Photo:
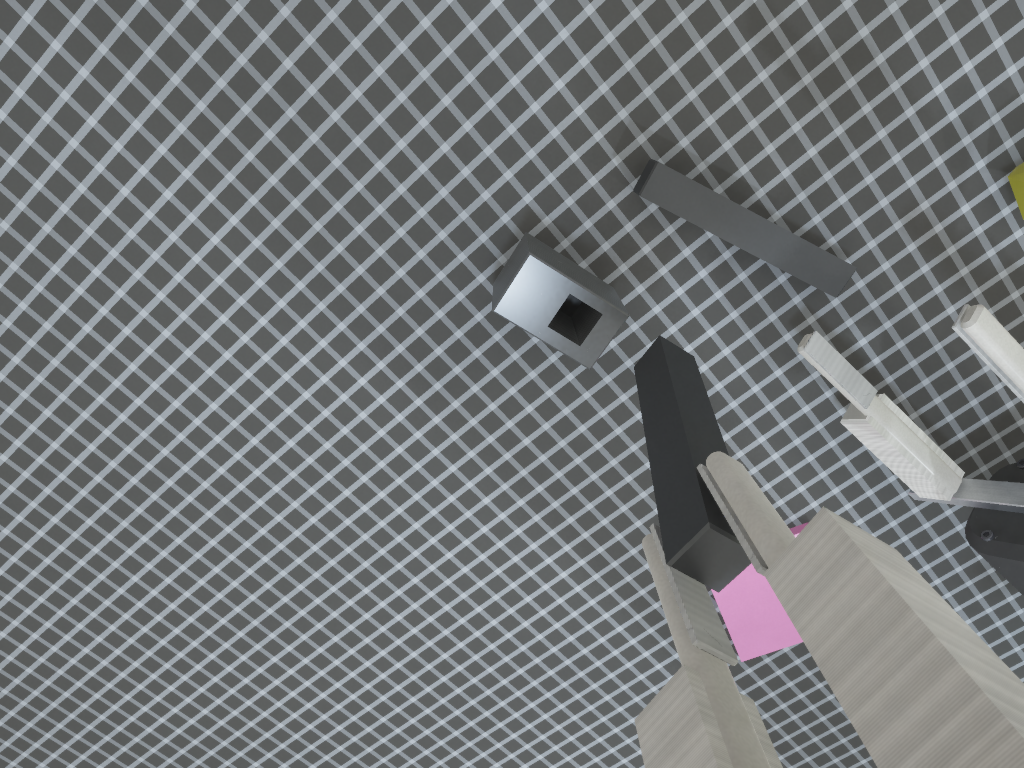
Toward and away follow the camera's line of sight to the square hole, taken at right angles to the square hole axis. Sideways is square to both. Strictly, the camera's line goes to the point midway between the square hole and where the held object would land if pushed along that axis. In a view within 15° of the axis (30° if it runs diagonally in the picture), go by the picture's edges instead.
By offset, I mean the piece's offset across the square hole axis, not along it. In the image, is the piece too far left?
No
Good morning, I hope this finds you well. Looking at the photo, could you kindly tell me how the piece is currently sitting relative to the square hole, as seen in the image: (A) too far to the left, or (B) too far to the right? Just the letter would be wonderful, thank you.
B
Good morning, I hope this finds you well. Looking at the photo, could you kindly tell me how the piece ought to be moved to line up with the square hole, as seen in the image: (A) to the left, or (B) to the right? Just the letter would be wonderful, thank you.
A
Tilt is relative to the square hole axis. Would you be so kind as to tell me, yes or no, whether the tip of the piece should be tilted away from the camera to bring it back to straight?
Yes
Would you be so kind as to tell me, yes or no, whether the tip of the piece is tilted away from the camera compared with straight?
No
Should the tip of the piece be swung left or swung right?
It should be swung left.
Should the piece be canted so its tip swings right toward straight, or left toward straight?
Left
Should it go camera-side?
Yes.
